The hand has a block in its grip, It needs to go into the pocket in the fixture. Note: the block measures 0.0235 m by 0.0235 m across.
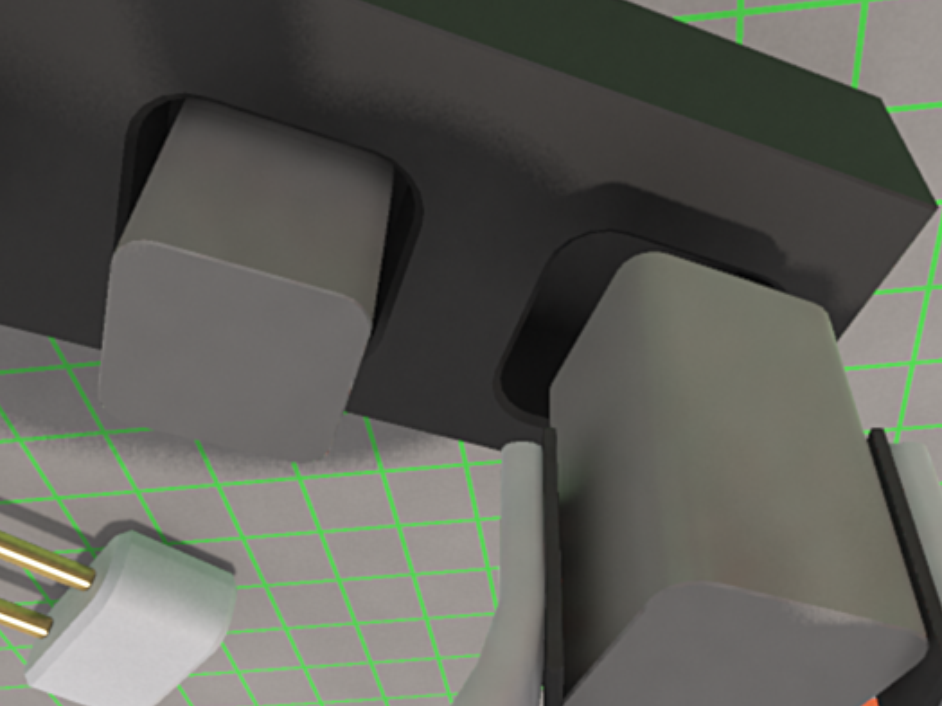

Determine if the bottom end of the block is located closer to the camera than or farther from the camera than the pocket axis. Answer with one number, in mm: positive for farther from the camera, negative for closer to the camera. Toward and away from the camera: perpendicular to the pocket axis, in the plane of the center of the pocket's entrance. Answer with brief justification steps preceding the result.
Tip at (684, 360), pocket at (639, 355)
Gap along the axis ≈ 12.7 mm
Pushed straight in, it lands at (671, 287)
Its miss has a component of 60.9 px closer to the camera
Scale that way ≈ 6.63 px/mm
Offset = 60.9 / 6.63 = 9.2 mm
So: -9.2

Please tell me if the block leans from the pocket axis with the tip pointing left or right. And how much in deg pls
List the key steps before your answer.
Tip at (684, 360)
30 mm back along its center line: (721, 597)
If it were straight, that would be at (726, 590)
The difference has a component of 5.8 px left
At about 11.87 px/mm, that's 5.8 / 11.87 = 0.5 mm
Its back end leans asin(0.5 / 30) = 1° that way, so its tip points right
So: 1 degree right

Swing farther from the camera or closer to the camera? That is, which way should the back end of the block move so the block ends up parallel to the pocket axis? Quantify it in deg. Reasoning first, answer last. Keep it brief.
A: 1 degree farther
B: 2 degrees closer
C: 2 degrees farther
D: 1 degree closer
If it were straight, the block would be seen about 41° from end-on
It's seen about 43° from end-on
Its back end leans 43 - 41 = 2° farther from the camera, so its tip points closer to the camera
So: B

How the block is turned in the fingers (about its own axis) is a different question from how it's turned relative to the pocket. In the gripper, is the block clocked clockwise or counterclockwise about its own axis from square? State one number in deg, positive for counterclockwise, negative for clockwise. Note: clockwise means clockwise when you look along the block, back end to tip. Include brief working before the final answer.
Across its tip, its midline runs from (582, 329) to (780, 389)
Square in the fingers, that would run from (573, 360) to (796, 360)
So it's rolled about 22° clockwise
So: -22

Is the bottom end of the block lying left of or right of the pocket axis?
Right

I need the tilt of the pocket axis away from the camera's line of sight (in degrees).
41

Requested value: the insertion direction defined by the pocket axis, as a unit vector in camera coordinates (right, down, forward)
[-0.01, -0.71, 0.70]

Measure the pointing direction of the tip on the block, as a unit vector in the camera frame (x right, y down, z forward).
[0.00, -0.74, 0.67]
